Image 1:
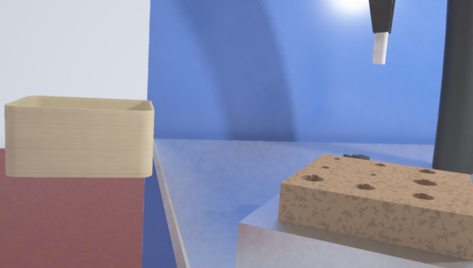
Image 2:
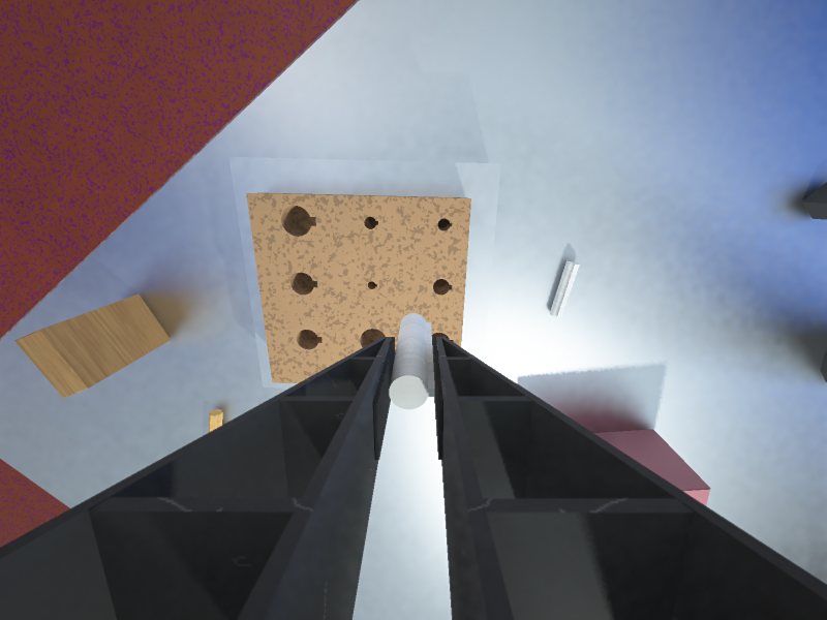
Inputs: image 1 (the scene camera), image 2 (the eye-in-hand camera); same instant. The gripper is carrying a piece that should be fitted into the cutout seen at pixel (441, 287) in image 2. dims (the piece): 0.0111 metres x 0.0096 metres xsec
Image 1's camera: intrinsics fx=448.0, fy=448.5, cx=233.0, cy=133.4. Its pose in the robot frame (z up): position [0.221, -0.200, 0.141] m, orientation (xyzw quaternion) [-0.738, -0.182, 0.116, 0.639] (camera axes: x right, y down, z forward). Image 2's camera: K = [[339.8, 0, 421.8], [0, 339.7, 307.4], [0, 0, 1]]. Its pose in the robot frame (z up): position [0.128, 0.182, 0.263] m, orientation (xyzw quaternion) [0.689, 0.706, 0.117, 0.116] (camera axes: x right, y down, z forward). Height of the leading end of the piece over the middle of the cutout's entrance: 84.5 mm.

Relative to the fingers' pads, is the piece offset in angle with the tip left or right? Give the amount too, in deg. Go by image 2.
0°

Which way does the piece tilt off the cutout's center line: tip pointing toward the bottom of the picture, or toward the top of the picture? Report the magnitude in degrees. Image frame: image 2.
0°

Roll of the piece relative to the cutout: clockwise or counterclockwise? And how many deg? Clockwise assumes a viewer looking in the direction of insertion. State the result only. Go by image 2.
1° counterclockwise

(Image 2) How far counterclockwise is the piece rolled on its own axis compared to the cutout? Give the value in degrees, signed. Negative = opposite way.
+1

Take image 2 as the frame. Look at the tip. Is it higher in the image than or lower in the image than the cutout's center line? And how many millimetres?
9 mm higher

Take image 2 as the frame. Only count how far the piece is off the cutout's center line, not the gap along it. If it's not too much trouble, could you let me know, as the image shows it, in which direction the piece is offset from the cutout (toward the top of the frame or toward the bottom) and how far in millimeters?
Toward the top of the frame, 9 mm

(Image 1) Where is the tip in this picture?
(378, 63)

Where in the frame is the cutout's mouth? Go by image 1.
(379, 165)

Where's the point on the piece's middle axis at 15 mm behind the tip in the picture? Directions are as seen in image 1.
(380, 44)

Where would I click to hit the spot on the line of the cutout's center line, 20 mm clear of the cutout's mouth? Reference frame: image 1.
(382, 141)

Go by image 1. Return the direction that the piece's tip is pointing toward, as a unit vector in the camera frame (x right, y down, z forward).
[-0.06, 0.99, 0.16]

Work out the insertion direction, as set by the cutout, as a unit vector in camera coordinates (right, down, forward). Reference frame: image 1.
[-0.06, 0.99, 0.16]

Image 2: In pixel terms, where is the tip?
(413, 325)

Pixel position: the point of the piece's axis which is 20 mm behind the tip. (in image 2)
(411, 349)

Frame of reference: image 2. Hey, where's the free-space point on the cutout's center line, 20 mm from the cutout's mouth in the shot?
(443, 296)

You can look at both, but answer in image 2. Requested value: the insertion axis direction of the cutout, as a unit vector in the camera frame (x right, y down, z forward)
[0.00, -0.32, 0.95]

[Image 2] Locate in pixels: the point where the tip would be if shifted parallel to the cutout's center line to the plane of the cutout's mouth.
(417, 272)

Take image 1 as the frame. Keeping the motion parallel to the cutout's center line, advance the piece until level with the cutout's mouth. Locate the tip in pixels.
(367, 166)
